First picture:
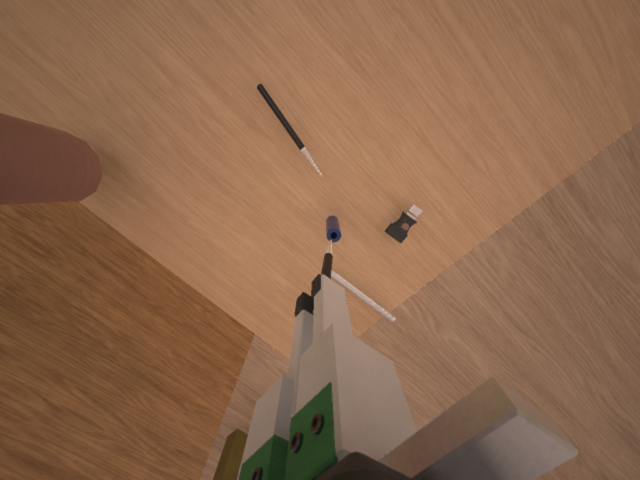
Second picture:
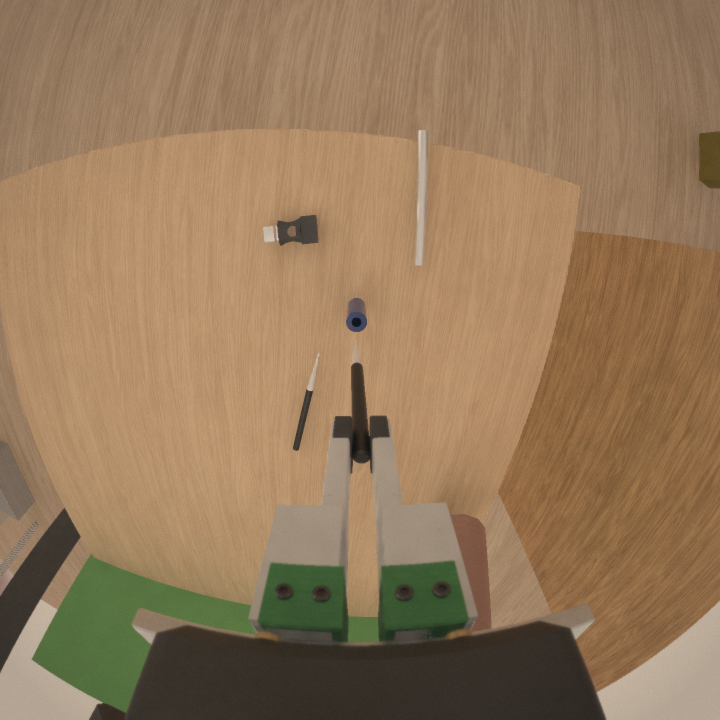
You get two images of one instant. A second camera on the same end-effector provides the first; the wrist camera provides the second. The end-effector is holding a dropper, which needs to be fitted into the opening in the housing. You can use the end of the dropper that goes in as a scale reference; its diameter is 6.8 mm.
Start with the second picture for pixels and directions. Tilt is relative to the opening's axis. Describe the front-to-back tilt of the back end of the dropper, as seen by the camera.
Leaning away from the camera
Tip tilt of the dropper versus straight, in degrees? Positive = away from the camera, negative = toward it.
-4°
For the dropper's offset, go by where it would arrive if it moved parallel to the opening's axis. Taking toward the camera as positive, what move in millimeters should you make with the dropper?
6.0 mm
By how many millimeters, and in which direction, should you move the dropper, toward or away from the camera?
6.0 mm toward the camera
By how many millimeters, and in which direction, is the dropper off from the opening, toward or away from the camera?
6.0 mm away from the camera
